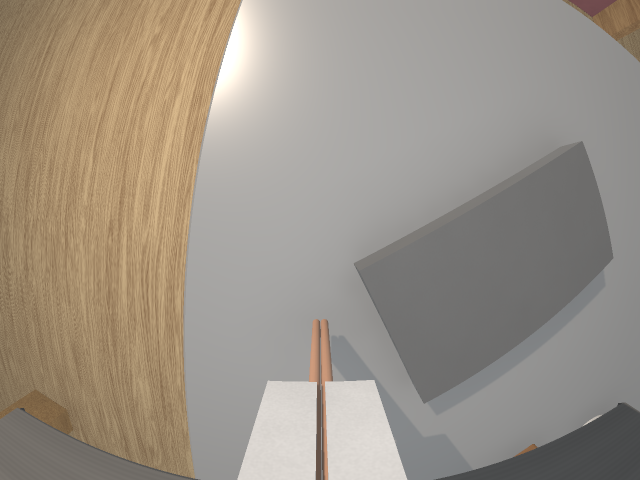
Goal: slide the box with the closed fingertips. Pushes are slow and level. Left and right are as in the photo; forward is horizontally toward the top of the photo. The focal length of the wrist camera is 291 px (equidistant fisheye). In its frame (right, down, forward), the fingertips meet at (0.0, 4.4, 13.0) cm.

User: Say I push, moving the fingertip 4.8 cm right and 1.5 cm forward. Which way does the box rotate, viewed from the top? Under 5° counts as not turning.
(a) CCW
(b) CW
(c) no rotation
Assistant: c

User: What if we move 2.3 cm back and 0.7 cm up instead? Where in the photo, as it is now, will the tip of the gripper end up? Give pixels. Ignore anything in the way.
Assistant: (320, 382)
